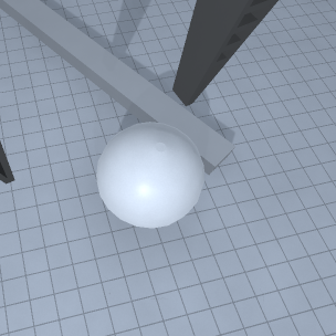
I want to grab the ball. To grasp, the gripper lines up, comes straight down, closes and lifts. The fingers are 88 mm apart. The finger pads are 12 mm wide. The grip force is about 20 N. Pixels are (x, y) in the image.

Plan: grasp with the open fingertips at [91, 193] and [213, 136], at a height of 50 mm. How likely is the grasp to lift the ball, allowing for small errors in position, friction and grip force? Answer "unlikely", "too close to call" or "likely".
too close to call
